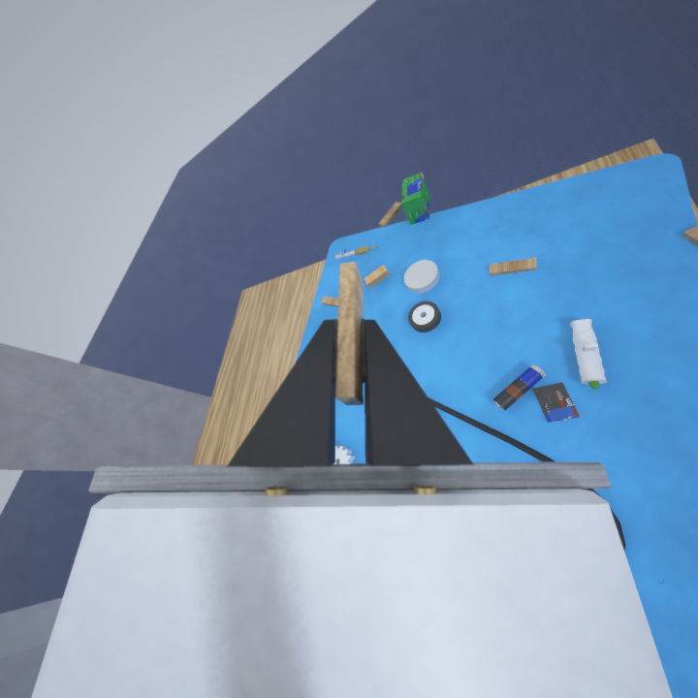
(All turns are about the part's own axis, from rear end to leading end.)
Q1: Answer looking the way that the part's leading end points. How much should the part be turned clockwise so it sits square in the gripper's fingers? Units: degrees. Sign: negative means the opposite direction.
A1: 13.9
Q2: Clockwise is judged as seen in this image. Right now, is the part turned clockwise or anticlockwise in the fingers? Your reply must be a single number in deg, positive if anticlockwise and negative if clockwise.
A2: 13.9
